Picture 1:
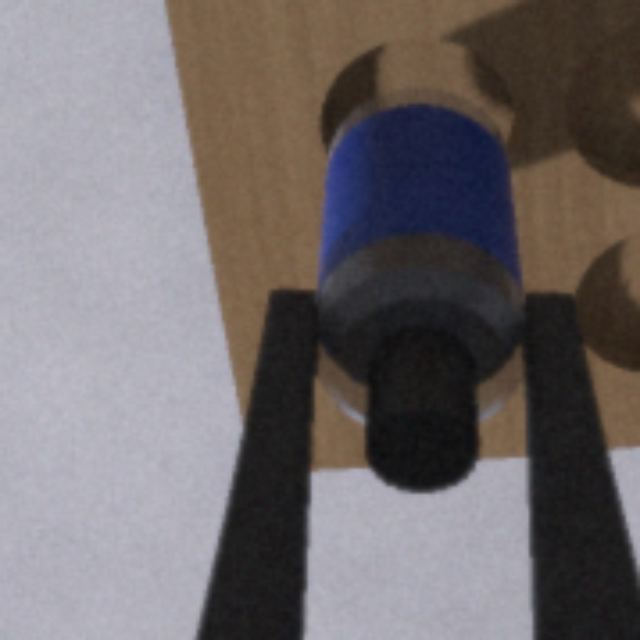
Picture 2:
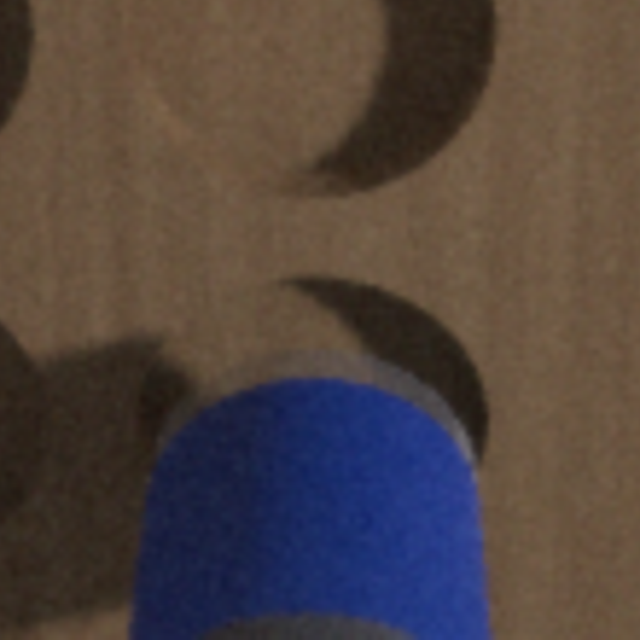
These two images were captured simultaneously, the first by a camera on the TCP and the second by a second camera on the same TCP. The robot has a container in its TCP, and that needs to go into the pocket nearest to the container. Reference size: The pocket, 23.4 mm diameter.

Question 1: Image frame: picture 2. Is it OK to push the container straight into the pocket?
Yes. It's lined up and straight, so guide it straight in.
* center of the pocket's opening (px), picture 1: (418, 126)
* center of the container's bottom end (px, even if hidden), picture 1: (418, 157)
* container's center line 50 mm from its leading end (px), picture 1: (422, 446)
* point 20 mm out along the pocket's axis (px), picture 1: (420, 219)
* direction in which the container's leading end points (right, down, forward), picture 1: [0.01, -0.47, 0.88]
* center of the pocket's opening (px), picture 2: (312, 427)
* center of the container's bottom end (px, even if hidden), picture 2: (313, 468)
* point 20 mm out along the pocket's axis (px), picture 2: (308, 593)
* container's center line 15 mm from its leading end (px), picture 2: (310, 598)
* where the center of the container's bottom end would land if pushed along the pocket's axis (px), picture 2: (314, 419)
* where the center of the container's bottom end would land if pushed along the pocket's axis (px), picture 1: (417, 130)
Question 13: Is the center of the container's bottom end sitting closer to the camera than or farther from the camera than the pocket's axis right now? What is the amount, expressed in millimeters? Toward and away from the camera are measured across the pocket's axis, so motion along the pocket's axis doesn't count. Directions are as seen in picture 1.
farther, 1 mm
